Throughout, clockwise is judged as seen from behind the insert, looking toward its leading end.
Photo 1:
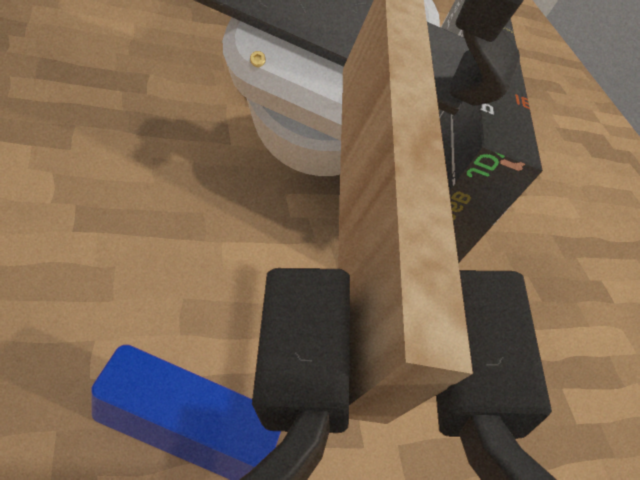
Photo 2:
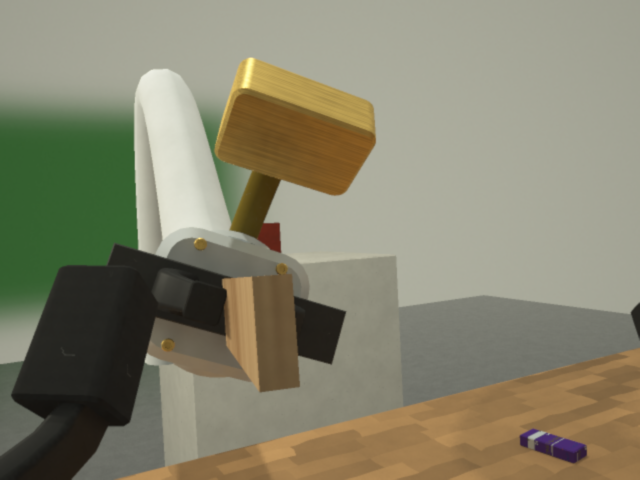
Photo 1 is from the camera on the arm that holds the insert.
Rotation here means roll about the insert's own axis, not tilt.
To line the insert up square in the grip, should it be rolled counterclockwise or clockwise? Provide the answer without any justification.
counterclockwise
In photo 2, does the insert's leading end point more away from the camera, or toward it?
toward
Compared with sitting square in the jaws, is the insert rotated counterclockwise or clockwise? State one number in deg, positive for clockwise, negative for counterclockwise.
21
